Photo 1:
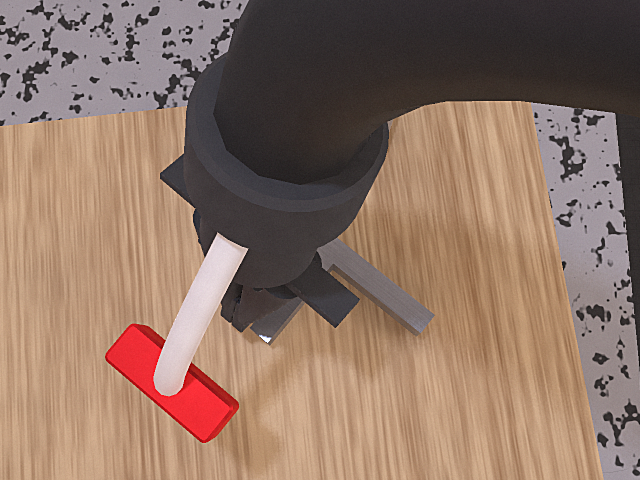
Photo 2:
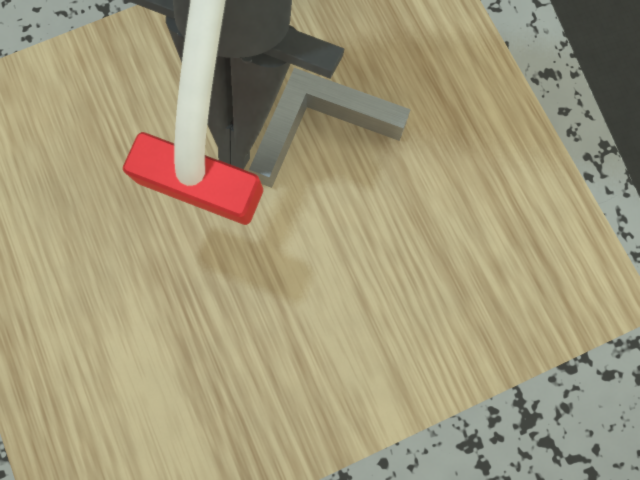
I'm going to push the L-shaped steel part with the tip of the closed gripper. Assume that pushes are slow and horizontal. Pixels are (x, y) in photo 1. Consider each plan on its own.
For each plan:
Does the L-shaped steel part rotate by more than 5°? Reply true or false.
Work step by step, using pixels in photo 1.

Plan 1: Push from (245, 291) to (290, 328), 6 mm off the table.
Center of mass: (338, 290)
Looking along the push, its line passes 38 mm right of the center of mass.
Pushing on the right turns it counterclockwise.
Answer: true

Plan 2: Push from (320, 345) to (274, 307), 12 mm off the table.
Center of mass: (338, 290)
Looking along the push, its line passes 35 mm left of the center of mass.
Pushing on the left turns it clockwise.
Answer: true

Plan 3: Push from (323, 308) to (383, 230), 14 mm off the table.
Center of mass: (338, 290)
The line of the push goes through the center of mass.
That leaves almost no lever to turn it.
Answer: false

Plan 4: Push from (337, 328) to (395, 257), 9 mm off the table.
Center of mass: (338, 290)
Looking along the push, its line passes 15 mm right of the center of mass.
Pushing on the right turns it counterclockwise.
Answer: true

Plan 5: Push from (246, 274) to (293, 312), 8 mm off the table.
Center of mass: (338, 290)
Looking along the push, its line passes 29 mm right of the center of mass.
Pushing on the right turns it counterclockwise.
Answer: true

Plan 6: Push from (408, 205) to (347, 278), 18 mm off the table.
Center of mass: (338, 290)
The line of the push goes through the center of mass.
That leaves almost no lever to turn it.
Answer: false

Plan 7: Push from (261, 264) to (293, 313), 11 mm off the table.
Center of mass: (338, 290)
Looking along the push, its line passes 32 mm right of the center of mass.
Pushing on the right turns it counterclockwise.
Answer: true

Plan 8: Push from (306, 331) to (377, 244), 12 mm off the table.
Center of mass: (338, 290)
Looking along the push, its line passes 1 mm right of the center of mass.
That leaves almost no lever to turn it.
Answer: false
